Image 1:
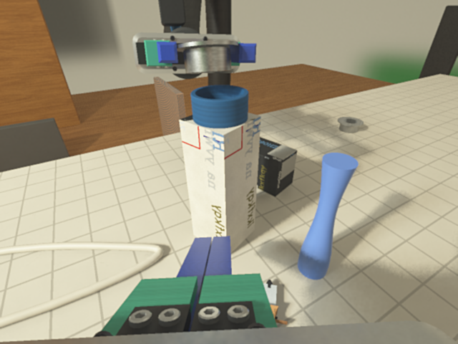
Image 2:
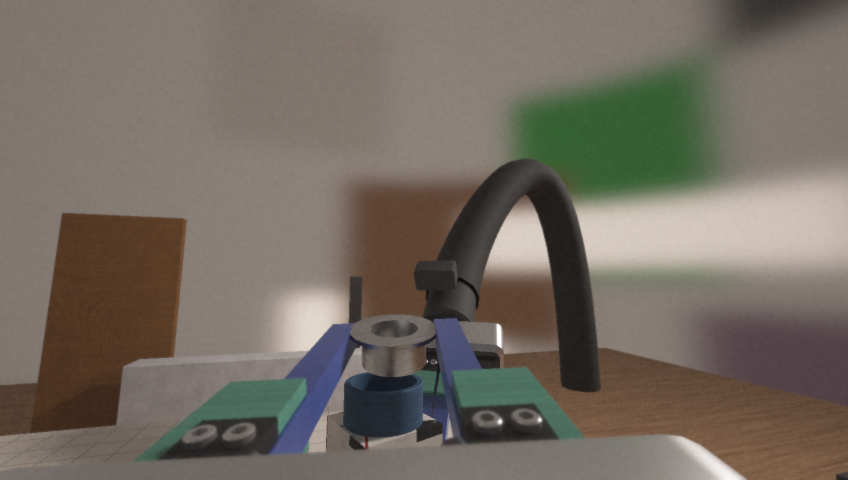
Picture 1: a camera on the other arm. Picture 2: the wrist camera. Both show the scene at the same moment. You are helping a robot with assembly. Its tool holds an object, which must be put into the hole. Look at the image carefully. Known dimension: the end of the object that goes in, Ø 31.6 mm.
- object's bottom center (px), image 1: [208, 71]
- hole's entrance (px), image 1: [219, 91]
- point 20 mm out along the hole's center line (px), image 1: [218, 60]
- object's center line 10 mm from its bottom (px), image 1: [207, 55]
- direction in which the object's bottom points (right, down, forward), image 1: [0.06, 0.93, 0.36]
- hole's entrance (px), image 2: [383, 380]
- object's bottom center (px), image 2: [393, 361]
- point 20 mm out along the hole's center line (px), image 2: [384, 340]
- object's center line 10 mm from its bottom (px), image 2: [393, 341]
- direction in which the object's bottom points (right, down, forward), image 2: [-0.01, 1.00, 0.08]
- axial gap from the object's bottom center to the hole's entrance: 11.8 mm
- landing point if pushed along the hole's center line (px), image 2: [393, 386]
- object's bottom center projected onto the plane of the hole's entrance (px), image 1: [209, 89]
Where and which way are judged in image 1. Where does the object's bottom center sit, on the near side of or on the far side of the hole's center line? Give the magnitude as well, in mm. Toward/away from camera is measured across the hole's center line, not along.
far side, 7.7 mm
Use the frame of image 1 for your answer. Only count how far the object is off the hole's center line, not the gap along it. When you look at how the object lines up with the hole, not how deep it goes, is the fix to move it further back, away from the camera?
No
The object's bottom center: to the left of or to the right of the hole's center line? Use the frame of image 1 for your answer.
left
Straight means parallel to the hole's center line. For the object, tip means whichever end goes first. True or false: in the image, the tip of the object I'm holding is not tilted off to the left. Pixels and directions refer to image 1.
True
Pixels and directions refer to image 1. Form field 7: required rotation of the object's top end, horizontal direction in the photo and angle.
Right, 2°
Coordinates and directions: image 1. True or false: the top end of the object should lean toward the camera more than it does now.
True
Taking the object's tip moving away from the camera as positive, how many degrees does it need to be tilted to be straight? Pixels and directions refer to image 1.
12°
